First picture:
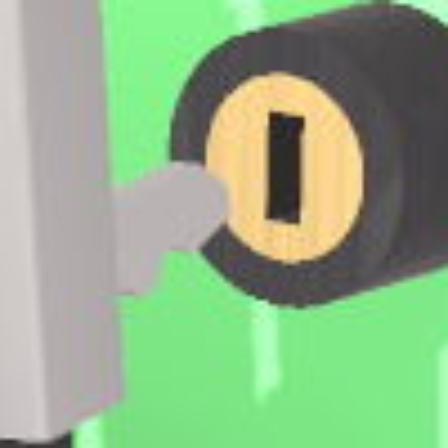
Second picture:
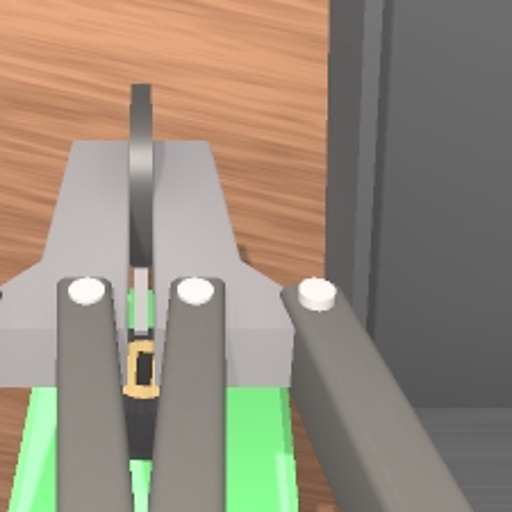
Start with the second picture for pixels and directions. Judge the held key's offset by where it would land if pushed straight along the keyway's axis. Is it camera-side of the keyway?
No.
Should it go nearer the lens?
Yes
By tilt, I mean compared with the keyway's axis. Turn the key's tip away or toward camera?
away
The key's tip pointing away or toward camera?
toward
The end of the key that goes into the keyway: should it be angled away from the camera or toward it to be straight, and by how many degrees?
Away from the camera, 8°
